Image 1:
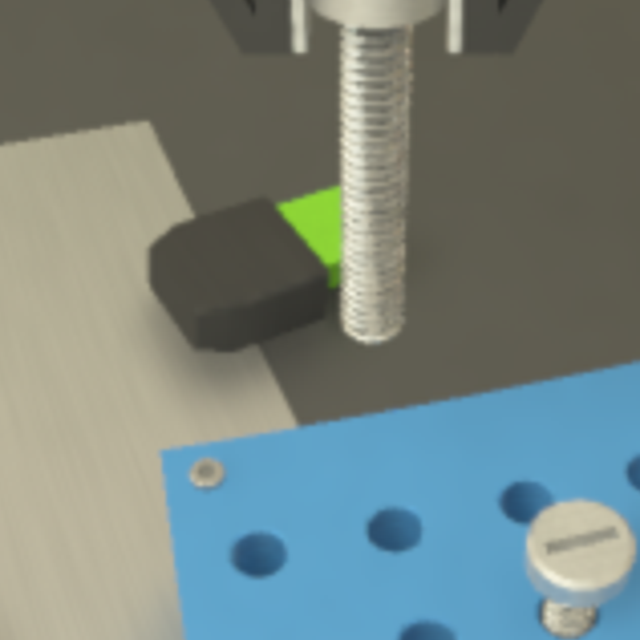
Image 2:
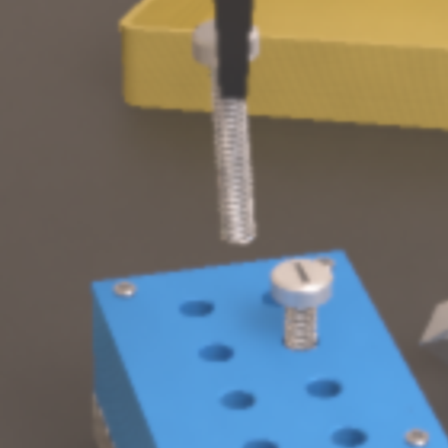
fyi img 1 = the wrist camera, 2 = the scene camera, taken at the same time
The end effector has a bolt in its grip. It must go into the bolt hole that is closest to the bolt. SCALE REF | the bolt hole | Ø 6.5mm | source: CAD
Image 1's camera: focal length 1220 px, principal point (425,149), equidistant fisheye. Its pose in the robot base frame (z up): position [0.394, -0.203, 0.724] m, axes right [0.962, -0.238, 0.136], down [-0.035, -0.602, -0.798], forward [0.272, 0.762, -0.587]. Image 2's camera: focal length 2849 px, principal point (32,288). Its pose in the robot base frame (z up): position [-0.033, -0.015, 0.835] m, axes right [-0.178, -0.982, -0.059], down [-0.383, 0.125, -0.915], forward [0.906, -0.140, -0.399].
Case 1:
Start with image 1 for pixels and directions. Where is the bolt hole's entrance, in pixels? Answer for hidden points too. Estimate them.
(395,527)
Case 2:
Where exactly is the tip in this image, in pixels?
(372,323)
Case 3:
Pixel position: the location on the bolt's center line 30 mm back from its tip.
(375,55)
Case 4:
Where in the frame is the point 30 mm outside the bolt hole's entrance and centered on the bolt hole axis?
(389,360)
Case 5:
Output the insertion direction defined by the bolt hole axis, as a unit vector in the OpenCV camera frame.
[0.00, 0.78, 0.62]
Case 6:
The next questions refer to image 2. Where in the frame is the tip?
(238,236)
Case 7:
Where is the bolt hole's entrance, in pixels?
(237,398)
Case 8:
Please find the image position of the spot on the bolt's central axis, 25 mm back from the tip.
(229,109)
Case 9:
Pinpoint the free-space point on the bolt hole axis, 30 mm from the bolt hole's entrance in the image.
(238,258)
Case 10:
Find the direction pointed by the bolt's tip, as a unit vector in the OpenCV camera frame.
[0.09, 0.87, 0.49]
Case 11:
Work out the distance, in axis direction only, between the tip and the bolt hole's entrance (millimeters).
35.5 mm
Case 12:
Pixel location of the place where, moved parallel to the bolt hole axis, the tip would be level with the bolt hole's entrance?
(237,403)
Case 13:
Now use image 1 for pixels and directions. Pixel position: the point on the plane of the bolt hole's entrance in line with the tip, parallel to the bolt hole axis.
(381,527)
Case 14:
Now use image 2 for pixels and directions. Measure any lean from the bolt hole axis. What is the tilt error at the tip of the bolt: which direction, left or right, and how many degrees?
Right, 3.6°
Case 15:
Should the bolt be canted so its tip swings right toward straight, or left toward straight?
Left
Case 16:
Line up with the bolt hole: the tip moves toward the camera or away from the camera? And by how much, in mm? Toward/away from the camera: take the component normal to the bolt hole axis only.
Away, 1.6 mm
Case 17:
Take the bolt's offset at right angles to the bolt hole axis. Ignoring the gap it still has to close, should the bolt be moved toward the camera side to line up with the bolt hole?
No
